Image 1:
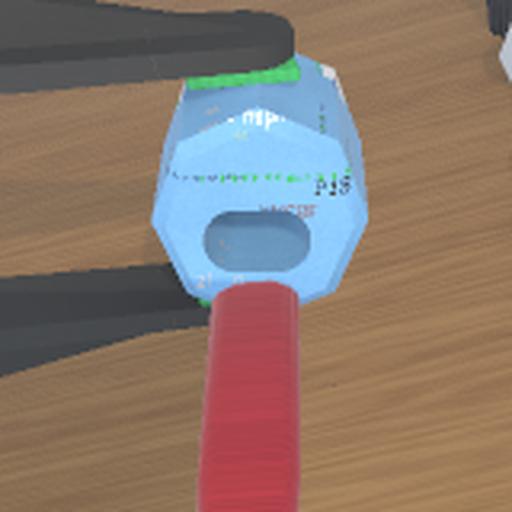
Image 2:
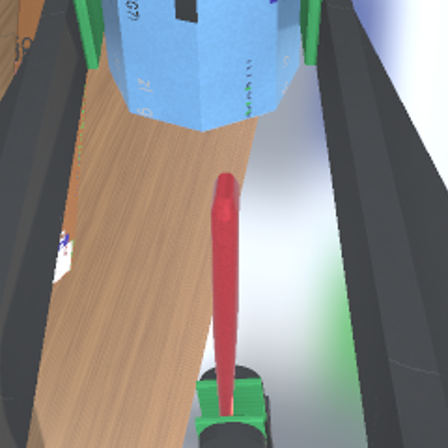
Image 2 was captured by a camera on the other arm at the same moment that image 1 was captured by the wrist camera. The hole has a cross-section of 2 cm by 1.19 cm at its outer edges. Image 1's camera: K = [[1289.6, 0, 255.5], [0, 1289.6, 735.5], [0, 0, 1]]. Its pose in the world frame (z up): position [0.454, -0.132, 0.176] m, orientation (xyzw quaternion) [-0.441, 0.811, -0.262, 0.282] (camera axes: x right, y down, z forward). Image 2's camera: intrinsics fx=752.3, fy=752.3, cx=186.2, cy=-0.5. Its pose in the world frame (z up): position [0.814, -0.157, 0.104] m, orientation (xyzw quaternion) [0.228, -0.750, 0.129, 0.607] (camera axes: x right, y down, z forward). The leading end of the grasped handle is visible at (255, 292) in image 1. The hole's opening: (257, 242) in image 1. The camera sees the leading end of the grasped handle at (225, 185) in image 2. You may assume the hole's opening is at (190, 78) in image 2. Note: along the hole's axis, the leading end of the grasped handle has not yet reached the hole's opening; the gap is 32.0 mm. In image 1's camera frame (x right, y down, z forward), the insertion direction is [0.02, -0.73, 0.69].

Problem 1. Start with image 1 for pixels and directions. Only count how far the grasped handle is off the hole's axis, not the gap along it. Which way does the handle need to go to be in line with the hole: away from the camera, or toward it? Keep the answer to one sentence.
It needs to go away from the camera.
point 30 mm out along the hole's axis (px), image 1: (254, 324)
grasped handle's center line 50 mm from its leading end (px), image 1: (249, 475)
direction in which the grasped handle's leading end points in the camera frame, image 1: [0.02, -0.74, 0.67]
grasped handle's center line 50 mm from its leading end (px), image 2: (226, 319)
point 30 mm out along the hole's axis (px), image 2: (196, 180)
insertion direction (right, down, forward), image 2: [-0.05, -0.85, -0.52]
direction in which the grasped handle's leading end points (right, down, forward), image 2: [-0.03, -0.85, -0.52]
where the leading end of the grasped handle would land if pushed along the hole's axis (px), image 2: (222, 76)
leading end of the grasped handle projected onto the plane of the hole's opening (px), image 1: (258, 205)

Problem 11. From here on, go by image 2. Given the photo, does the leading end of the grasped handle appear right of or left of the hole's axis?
right
